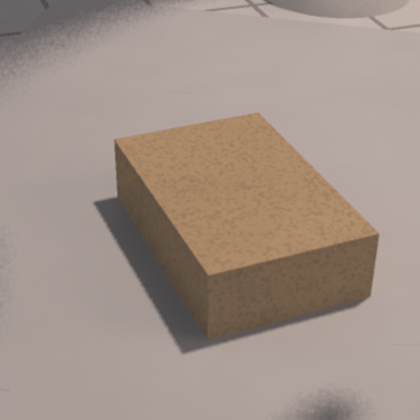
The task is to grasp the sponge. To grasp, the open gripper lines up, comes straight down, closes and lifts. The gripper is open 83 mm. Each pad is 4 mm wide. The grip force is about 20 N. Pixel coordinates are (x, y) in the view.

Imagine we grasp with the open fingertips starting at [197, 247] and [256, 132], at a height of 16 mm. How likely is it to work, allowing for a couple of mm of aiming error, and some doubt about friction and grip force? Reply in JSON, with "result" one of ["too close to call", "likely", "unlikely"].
{"result": "unlikely"}
